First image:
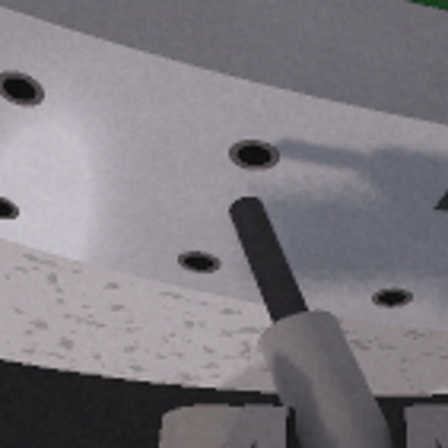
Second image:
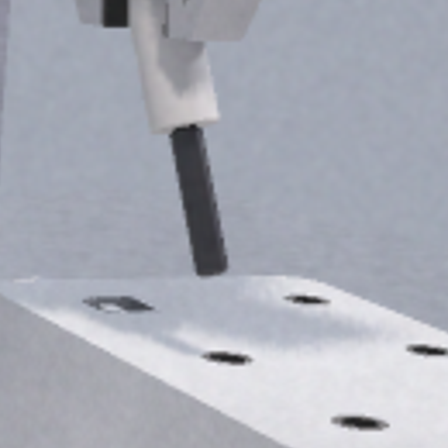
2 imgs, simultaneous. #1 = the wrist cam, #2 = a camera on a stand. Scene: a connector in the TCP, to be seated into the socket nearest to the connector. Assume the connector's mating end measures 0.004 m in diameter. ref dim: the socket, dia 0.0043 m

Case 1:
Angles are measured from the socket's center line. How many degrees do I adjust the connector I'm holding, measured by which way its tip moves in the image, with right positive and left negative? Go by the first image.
21.2°

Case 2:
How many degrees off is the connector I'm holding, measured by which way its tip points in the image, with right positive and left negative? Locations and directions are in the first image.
-21.2°

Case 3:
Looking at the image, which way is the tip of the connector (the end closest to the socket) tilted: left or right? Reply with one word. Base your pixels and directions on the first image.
left

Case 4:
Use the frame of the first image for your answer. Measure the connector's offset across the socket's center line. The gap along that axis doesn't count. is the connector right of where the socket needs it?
no

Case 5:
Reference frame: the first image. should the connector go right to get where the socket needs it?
yes

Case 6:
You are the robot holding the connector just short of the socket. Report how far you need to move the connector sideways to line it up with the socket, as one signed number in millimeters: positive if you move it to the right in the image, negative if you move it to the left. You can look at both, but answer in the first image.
+1 mm

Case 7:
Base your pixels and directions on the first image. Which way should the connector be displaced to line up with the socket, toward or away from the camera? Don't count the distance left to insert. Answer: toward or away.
away

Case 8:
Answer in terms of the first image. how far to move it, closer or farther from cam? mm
farther, 4 mm
